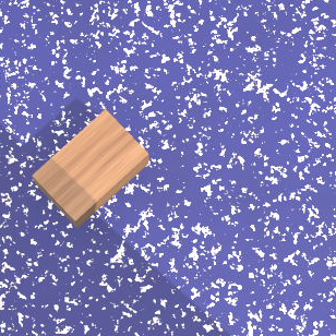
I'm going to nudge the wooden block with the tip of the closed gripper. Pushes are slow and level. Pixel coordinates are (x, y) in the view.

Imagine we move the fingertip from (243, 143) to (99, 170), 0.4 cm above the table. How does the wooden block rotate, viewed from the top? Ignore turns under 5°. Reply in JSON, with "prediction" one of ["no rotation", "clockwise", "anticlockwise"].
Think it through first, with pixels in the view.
In the view, it goes mostly left.
The center of mass is at (91, 169).
The push's line passes through the center of mass.
Pushing left, through the center of mass, slides it with almost no turn.
Answer: {"prediction": "no rotation"}
